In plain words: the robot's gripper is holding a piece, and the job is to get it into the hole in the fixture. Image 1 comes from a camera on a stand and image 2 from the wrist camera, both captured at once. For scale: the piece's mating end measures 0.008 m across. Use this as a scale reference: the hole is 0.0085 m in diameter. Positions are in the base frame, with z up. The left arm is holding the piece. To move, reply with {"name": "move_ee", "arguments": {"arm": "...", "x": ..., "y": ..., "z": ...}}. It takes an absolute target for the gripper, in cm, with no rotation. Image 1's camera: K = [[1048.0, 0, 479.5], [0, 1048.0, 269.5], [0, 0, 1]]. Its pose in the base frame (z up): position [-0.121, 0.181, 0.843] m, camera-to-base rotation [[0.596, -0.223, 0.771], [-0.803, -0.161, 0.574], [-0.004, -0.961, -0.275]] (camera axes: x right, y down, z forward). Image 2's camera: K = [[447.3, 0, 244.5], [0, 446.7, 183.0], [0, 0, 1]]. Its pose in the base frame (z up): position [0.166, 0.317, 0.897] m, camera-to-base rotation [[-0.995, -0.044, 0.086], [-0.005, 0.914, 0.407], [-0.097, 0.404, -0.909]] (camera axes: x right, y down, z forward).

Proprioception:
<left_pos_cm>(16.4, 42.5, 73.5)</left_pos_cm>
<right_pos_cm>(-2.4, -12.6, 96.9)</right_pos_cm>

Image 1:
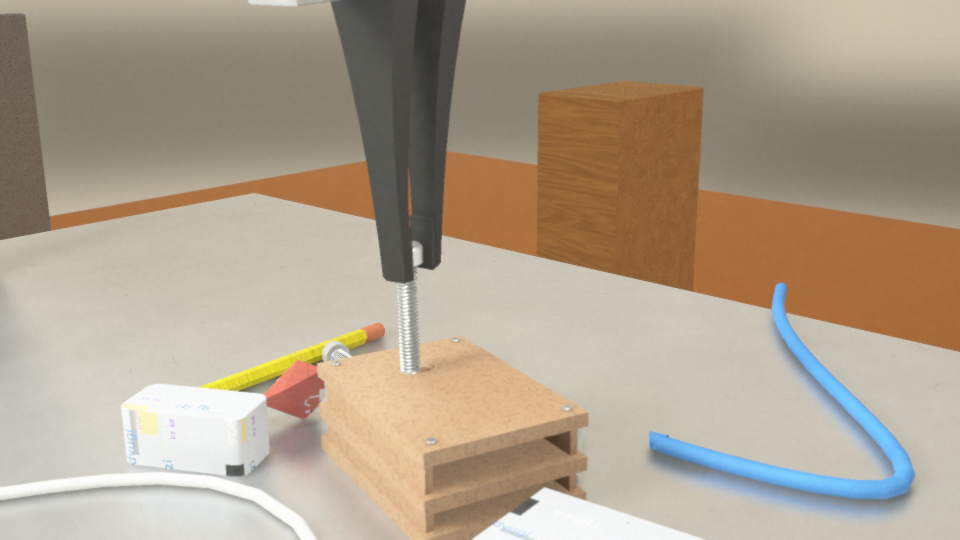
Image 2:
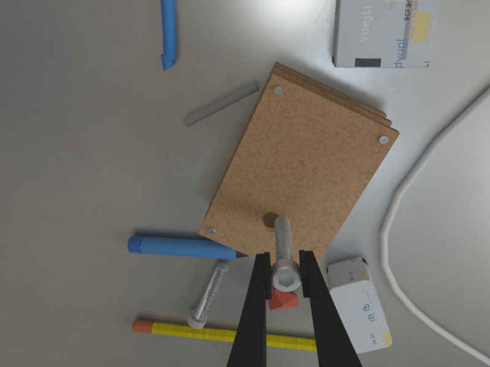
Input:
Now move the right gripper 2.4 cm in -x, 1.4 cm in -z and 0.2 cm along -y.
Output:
{"name": "move_ee", "arguments": {"arm": "right", "x": -4.8, "y": -12.8, "z": 95.5}}
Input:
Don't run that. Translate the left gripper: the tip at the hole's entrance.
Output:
{"name": "move_ee", "arguments": {"arm": "left", "x": 17.0, "y": 42.5, "z": 73.5}}
